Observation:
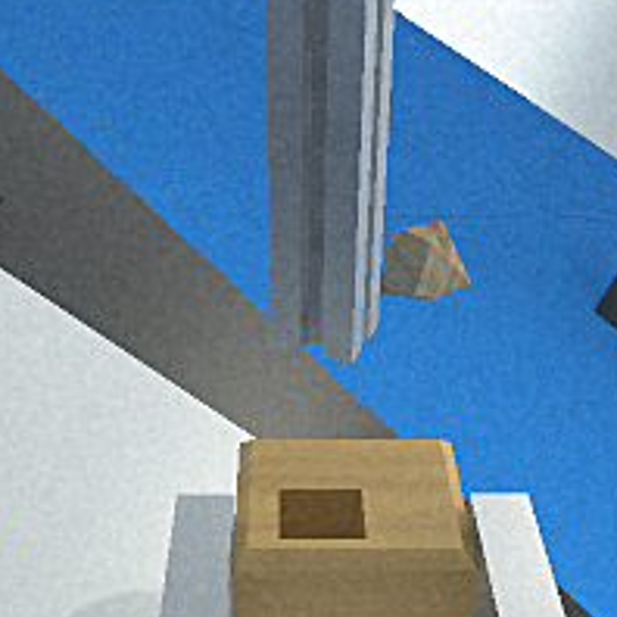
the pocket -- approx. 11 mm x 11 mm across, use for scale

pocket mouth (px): [321, 512]
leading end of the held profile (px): [324, 337]
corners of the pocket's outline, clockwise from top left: [279, 488], [361, 488], [366, 538], [278, 538]
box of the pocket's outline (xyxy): [278, 488, 366, 538]
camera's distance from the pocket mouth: 14.2 cm
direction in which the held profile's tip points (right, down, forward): [0.00, 0.82, 0.57]
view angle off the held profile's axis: 63.8°
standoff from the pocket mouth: 23.9 mm
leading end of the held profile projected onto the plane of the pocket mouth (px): [321, 501]
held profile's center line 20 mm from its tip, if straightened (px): [328, 169]
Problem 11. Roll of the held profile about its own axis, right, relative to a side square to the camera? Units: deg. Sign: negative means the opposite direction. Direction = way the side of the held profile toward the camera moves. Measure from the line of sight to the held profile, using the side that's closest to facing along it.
-18.3
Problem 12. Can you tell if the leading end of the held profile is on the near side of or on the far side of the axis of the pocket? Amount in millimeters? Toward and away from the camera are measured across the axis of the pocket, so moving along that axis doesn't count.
2.4 mm to the far side
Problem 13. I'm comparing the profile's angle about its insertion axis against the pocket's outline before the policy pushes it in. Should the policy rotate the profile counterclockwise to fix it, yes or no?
Yes.
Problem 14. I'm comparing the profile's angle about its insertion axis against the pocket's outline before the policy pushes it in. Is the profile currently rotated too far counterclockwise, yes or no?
No.
